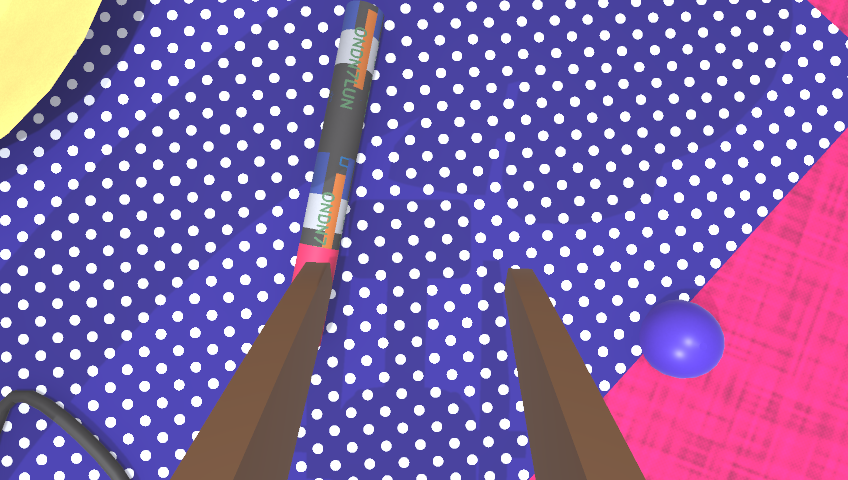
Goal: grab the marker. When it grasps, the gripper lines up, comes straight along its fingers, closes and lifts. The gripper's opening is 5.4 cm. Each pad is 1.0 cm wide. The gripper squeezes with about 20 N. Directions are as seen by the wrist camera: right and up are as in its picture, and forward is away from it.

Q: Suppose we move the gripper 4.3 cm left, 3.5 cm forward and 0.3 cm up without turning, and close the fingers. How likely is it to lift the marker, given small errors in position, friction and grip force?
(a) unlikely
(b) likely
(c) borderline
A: a

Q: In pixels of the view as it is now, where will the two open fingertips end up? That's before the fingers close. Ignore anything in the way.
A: [240, 258] and [379, 262]
